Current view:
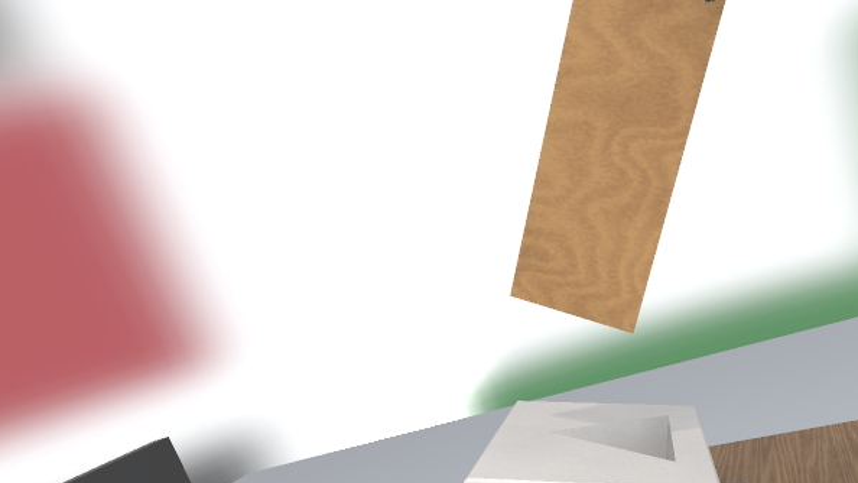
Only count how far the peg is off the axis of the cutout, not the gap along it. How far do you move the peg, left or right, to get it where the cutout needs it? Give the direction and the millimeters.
11.0 mm right
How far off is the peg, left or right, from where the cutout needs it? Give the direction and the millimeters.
11.0 mm left
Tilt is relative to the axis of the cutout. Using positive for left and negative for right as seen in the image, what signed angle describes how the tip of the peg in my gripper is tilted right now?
14°
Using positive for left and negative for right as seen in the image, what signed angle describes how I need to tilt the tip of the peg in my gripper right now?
-14°
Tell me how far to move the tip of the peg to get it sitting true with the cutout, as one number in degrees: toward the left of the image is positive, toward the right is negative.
-14°
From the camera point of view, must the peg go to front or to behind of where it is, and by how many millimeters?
To front, 8.9 mm
